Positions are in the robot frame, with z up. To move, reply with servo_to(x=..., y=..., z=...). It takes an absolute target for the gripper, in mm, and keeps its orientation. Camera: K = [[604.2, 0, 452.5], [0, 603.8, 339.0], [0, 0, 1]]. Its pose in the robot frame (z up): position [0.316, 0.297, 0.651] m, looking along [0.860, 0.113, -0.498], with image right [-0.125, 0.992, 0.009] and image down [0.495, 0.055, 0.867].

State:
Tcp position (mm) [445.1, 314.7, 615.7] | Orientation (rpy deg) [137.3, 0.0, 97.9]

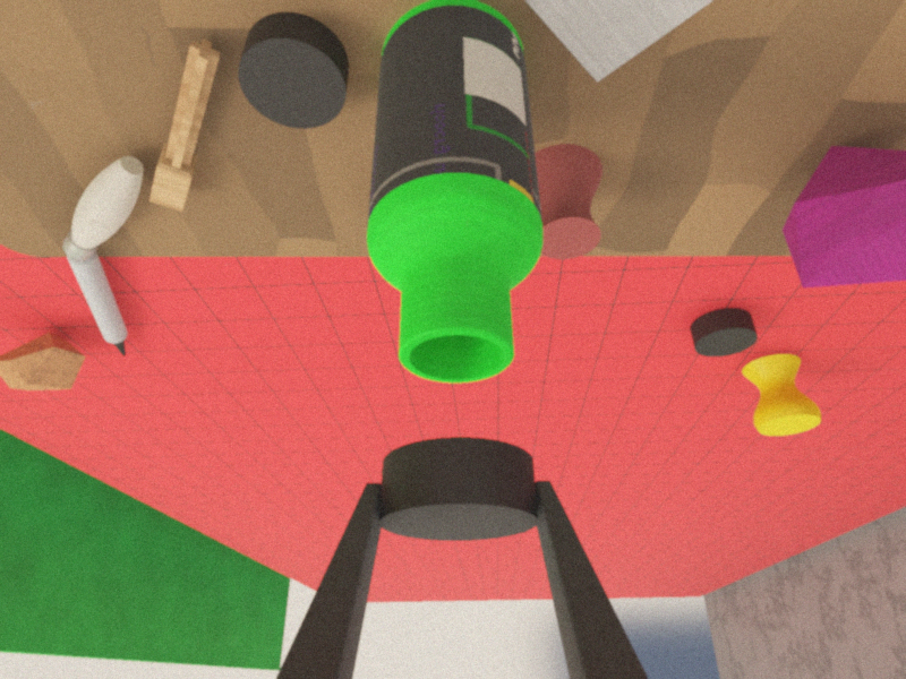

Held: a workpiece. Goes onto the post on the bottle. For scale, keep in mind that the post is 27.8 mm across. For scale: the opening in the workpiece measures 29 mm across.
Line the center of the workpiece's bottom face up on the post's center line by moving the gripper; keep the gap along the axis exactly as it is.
servo_to(x=445.1, y=314.7, z=615.7)

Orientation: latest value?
[137.3, 0.0, 97.9]
